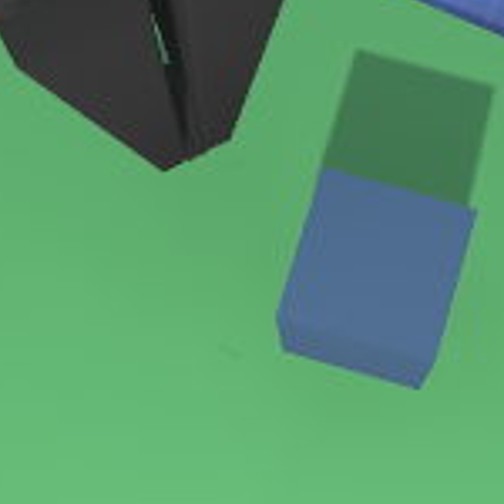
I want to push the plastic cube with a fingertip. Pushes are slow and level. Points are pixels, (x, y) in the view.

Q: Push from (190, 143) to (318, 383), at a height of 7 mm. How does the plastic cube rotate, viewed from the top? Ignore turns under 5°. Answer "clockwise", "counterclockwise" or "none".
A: counterclockwise

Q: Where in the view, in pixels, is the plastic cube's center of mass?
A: (373, 285)
